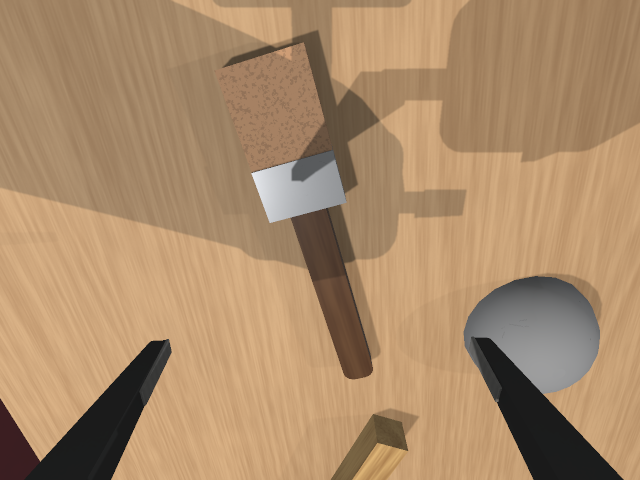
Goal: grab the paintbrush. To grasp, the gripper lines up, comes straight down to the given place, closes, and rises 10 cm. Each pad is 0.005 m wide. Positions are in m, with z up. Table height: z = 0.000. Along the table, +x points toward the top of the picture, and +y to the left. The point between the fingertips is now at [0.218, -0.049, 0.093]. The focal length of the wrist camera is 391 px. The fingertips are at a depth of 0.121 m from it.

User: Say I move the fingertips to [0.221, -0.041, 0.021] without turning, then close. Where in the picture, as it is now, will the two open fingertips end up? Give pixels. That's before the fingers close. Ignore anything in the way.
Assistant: [205, 236] and [401, 235]

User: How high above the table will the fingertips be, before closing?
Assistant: 0.021 m

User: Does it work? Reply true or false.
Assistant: false
